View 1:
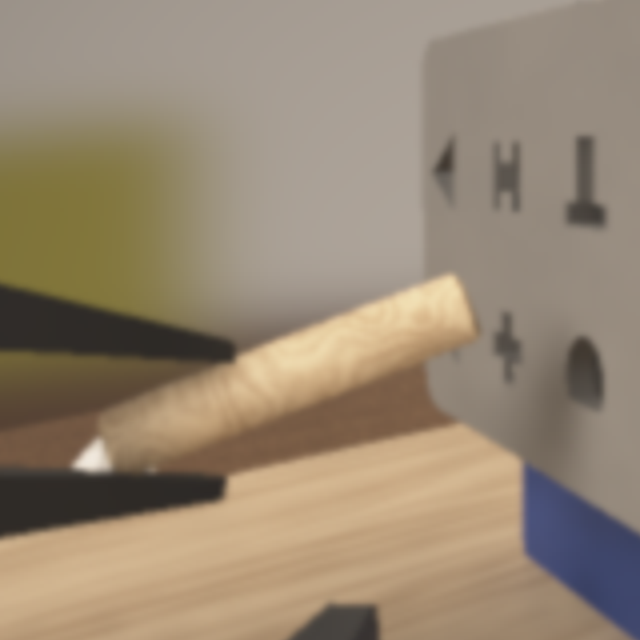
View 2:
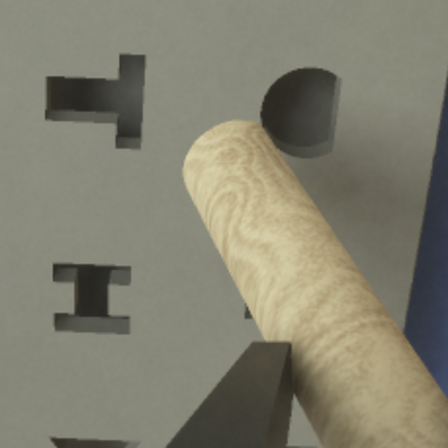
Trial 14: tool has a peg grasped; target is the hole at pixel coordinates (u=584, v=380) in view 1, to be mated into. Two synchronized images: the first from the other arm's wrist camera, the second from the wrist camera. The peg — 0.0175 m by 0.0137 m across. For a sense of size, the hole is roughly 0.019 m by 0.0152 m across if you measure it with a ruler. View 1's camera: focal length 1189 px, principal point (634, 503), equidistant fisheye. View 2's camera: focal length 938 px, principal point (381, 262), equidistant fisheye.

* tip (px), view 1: (471, 313)
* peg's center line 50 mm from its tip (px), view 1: (241, 401)
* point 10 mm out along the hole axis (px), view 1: (541, 384)
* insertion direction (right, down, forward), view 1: [0.88, -0.13, 0.45]
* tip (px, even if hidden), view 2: (230, 160)
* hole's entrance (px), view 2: (308, 113)
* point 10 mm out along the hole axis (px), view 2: (313, 130)
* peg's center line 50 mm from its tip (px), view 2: (349, 359)
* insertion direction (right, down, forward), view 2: [-0.17, -0.45, 0.87]
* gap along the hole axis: 24.9 mm
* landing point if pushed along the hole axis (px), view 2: (227, 115)
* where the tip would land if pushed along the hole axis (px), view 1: (581, 305)
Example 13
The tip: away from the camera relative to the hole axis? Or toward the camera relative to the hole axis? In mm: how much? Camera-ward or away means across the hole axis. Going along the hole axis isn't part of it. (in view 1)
toward, 1.5 mm
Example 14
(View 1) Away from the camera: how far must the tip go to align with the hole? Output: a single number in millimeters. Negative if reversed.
+1.5
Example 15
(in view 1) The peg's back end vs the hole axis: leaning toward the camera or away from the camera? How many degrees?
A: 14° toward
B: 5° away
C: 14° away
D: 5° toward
C
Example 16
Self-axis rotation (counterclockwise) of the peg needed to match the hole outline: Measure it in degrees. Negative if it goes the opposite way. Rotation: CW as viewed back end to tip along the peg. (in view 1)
-7
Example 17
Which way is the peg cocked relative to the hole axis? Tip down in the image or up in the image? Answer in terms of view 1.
up
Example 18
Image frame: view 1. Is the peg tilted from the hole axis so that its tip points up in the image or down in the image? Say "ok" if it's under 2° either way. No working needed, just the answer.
up
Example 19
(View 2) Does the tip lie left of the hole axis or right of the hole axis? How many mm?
left, 15.8 mm
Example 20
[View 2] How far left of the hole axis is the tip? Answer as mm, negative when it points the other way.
+15.8
